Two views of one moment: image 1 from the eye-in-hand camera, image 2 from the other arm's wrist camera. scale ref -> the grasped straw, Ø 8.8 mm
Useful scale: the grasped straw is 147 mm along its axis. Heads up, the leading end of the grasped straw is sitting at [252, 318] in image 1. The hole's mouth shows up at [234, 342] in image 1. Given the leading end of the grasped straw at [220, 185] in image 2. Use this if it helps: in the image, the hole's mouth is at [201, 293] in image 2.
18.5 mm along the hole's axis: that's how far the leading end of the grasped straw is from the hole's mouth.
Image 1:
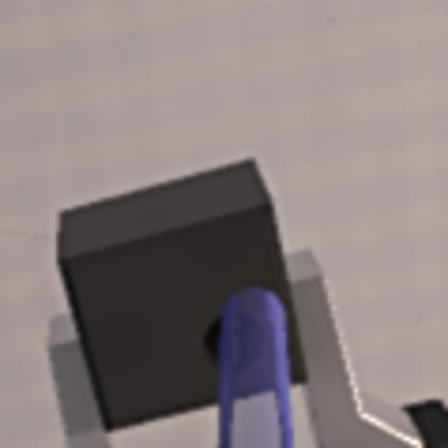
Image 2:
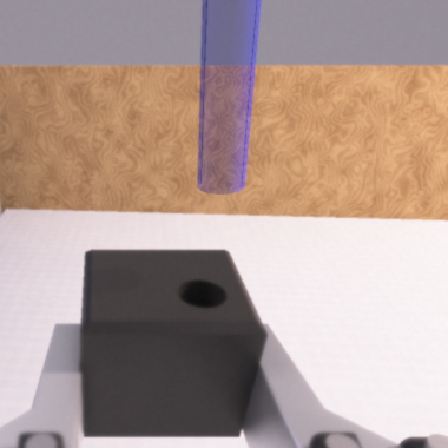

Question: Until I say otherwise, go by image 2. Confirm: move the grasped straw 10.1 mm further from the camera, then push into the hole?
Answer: No. That move goes the wrong way. Swing the grasped straw's tail end 5° to the right, pivoting on its tip. Shift the grasped straw 10.1 mm nearer to the camera. Then guide it straight in.
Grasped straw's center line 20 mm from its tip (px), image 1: [253, 365]
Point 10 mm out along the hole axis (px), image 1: [240, 364]
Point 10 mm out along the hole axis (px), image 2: [208, 249]
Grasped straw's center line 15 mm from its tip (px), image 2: [225, 102]
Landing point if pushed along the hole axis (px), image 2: [207, 267]
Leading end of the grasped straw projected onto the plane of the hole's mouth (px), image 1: [240, 279]
